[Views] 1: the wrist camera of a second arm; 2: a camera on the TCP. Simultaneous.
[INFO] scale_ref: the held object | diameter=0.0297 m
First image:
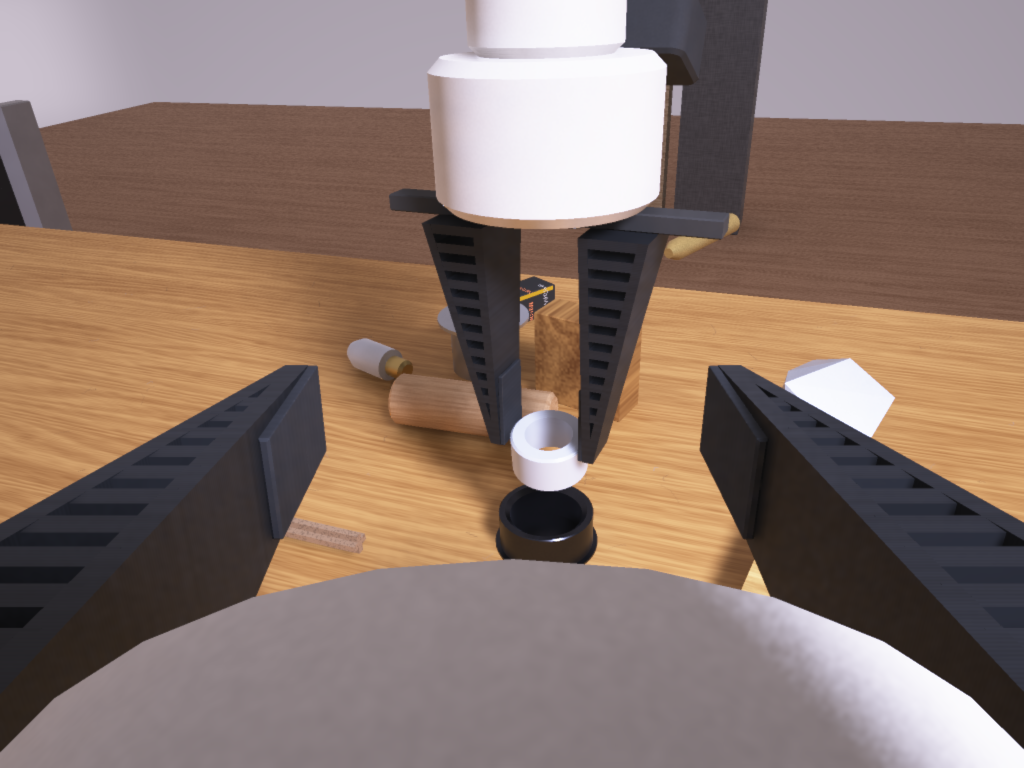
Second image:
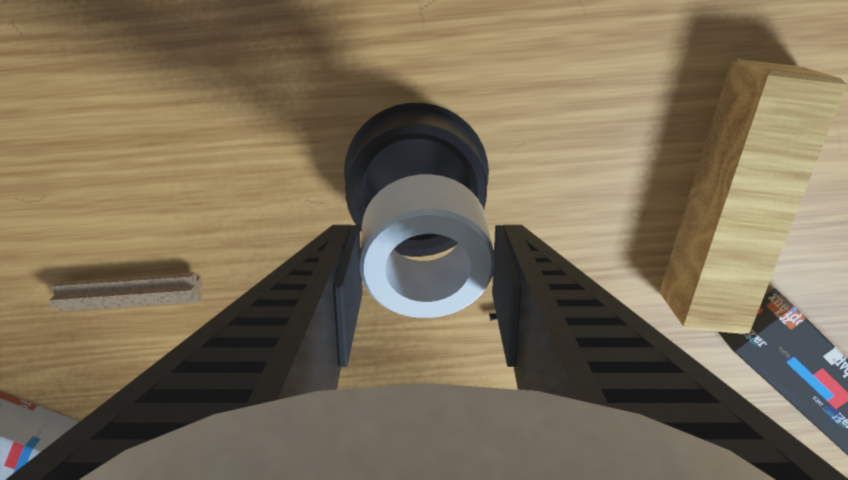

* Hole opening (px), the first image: x=545, y=509
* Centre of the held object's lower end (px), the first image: x=549, y=463
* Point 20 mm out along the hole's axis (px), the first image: x=545, y=469
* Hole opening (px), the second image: x=416, y=193
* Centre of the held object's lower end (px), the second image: x=424, y=229
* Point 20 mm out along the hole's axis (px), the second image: x=415, y=222
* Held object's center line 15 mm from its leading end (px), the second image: x=427, y=266
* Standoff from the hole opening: 24 mm
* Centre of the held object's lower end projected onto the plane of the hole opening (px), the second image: x=423, y=194
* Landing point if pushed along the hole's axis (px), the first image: x=550, y=510
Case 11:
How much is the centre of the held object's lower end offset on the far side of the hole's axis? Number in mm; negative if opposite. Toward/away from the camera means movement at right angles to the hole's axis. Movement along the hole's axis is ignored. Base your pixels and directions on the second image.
0
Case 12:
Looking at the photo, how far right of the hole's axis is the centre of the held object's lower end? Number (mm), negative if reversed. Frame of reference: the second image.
2
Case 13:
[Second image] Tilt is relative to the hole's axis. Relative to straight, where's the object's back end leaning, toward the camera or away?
It's leaning away from the camera.
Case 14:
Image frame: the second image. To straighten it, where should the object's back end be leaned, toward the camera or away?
It should be leaned toward the camera.
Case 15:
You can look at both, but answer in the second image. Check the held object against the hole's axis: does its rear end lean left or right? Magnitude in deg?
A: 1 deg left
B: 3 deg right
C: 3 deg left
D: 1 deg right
B
